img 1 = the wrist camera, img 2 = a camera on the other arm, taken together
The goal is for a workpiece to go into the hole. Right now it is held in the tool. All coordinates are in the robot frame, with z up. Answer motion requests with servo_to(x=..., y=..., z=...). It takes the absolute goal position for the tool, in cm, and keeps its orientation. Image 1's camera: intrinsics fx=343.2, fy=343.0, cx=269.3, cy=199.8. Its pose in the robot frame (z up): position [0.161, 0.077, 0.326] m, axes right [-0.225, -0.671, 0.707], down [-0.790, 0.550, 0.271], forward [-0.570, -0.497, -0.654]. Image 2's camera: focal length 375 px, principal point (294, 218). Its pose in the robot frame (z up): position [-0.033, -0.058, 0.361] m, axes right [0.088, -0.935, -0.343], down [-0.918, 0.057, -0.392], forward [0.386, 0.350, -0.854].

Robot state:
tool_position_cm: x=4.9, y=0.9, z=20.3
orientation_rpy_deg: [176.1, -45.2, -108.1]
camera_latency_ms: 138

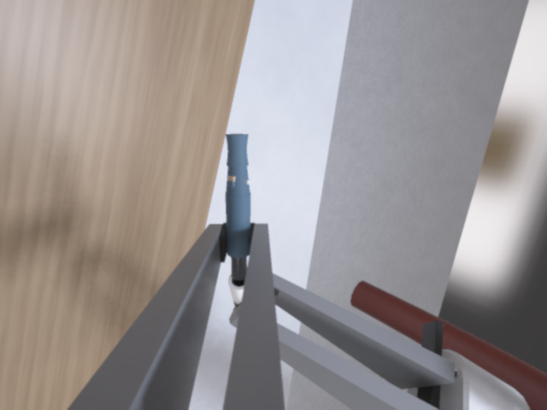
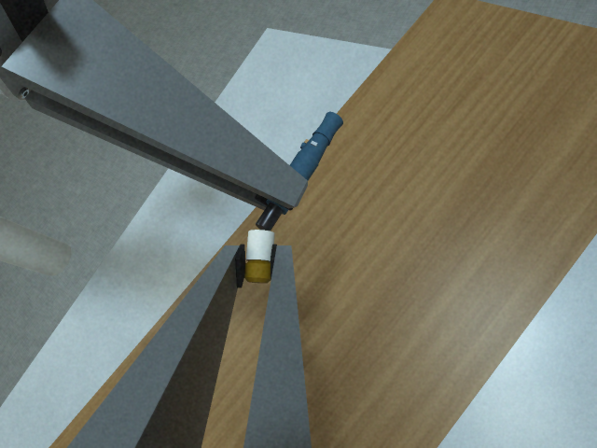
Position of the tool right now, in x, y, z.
x=4.9, y=0.9, z=20.3
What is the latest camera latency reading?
138 ms
